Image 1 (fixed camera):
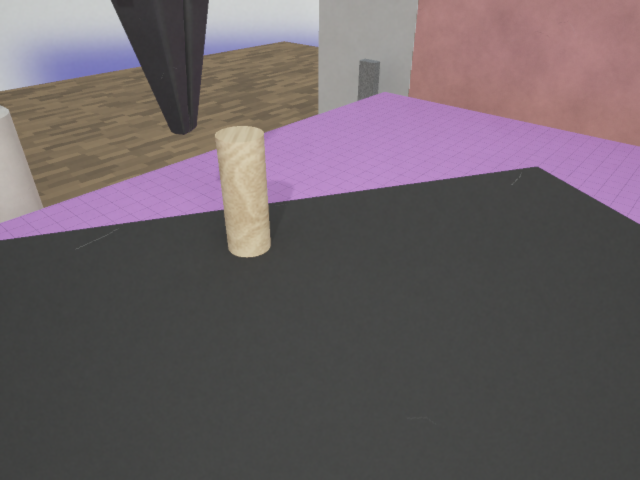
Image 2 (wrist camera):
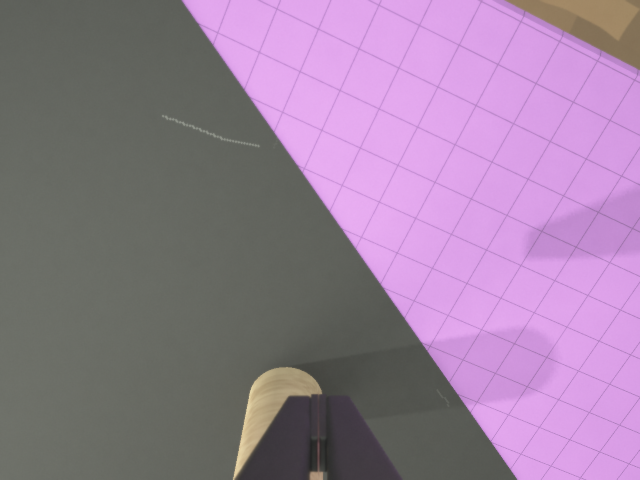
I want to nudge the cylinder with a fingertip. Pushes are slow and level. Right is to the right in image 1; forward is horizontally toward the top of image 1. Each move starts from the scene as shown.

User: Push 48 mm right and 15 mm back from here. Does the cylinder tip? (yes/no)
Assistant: yes

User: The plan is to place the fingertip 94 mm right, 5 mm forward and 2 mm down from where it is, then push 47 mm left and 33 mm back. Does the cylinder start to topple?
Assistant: Yes.

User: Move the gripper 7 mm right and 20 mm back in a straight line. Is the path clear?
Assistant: Yes

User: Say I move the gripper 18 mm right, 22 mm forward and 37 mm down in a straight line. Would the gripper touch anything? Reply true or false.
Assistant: false

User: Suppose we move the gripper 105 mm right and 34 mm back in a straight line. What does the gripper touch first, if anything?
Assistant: The cylinder
